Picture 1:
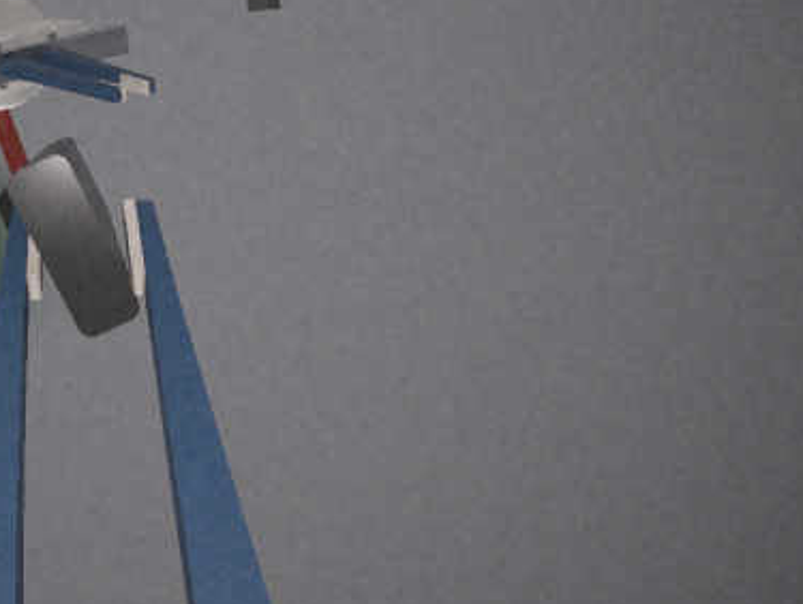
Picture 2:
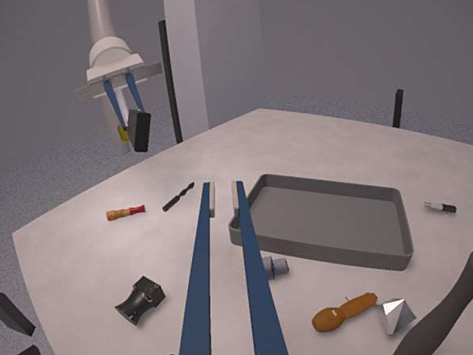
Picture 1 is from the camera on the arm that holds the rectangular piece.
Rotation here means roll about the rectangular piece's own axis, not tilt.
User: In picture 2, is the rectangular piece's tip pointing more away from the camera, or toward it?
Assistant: toward

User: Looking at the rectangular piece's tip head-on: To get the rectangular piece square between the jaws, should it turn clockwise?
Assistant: no
